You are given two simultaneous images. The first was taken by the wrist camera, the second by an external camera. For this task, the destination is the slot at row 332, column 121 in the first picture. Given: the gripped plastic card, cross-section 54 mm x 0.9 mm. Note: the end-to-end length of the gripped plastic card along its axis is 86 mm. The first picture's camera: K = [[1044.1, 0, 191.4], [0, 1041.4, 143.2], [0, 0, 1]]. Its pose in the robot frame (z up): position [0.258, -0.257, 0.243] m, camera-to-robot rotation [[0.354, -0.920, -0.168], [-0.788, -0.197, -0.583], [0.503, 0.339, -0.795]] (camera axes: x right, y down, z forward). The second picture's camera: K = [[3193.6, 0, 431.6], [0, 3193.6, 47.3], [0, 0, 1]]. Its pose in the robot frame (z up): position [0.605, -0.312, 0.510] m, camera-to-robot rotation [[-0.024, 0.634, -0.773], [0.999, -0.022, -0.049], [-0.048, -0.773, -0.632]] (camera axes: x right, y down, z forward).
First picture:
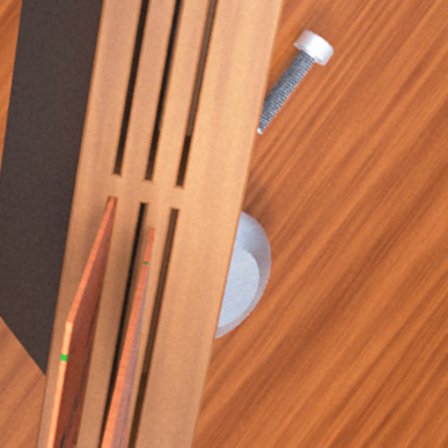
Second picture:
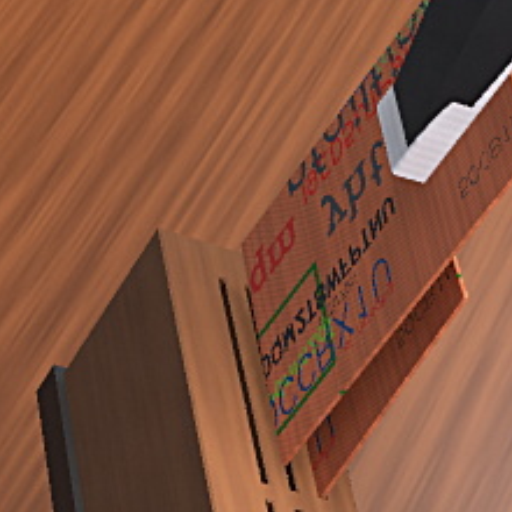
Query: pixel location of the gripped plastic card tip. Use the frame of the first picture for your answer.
(134, 360)
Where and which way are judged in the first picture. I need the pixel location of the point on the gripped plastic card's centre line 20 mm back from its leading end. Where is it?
(126, 407)
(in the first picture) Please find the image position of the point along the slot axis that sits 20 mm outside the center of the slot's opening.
(108, 384)
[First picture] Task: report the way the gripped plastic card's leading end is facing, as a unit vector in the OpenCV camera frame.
[0.02, -0.20, 0.98]
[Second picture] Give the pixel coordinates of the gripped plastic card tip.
(262, 352)
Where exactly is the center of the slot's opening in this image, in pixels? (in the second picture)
(271, 384)
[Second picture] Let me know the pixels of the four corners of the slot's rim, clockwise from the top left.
(247, 289), (253, 291), (297, 486), (290, 485)
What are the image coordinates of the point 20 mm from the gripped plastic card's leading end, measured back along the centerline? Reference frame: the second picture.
(315, 283)
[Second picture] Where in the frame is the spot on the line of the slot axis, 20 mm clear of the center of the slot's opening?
(323, 310)
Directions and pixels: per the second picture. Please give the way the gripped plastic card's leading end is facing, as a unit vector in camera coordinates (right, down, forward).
[-0.51, 0.67, 0.53]
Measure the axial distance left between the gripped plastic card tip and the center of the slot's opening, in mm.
4.3 mm
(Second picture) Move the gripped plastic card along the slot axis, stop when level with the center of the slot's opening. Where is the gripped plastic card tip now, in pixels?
(251, 367)
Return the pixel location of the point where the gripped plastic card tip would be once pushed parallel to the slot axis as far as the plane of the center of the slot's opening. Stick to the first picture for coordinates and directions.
(137, 350)
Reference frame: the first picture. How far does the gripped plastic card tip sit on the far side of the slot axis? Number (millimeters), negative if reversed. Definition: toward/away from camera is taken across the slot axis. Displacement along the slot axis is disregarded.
+3.1
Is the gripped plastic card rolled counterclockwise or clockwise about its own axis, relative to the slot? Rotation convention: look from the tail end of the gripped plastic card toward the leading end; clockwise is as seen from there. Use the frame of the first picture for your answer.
Counterclockwise
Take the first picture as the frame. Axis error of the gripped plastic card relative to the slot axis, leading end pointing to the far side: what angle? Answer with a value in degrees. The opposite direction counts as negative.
+5.4
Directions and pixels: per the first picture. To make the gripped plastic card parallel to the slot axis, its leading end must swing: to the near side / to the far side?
Near side
